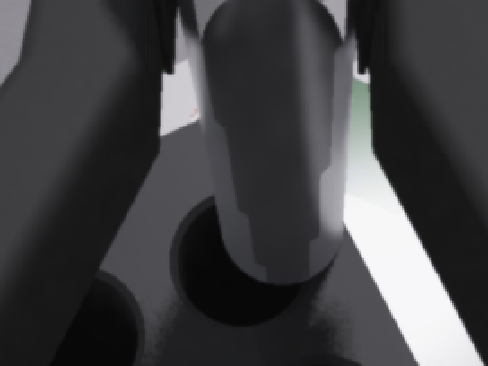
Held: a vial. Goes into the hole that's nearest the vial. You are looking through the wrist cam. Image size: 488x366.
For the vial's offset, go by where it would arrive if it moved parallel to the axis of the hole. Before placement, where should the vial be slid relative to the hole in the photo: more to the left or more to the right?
It should be slid more to the left.
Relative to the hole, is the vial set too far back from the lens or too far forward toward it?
Too far back from the lens, 4.9 mm.
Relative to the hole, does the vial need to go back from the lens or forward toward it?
Forward toward the lens, 4.9 mm.
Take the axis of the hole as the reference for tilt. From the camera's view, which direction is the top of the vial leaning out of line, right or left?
Left
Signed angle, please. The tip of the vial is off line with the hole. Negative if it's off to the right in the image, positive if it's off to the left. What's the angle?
-1.8°
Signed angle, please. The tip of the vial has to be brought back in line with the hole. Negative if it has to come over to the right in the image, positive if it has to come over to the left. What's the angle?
1.8°
